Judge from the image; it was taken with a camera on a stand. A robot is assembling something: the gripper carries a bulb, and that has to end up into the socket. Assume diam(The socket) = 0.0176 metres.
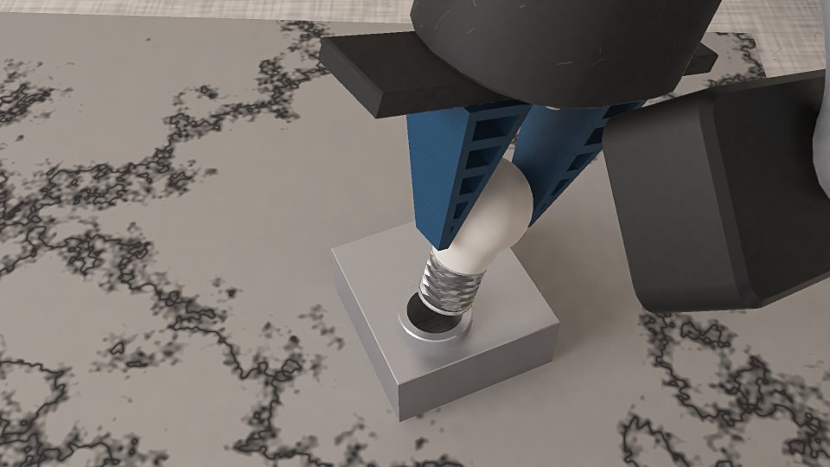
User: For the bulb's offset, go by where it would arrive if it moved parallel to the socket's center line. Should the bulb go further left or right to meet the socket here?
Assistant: left
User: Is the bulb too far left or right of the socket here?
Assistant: right
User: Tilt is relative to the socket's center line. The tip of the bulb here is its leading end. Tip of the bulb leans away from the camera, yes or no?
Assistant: No
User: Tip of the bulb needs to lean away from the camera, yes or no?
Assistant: Yes
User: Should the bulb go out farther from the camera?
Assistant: Yes
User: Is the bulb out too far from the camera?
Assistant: No
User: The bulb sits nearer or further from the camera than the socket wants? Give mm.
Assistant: Nearer, 3.2 mm.
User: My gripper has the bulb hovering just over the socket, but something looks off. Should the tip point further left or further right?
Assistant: Further right.
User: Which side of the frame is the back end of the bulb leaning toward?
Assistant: Right
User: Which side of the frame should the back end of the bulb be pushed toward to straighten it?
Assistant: Left
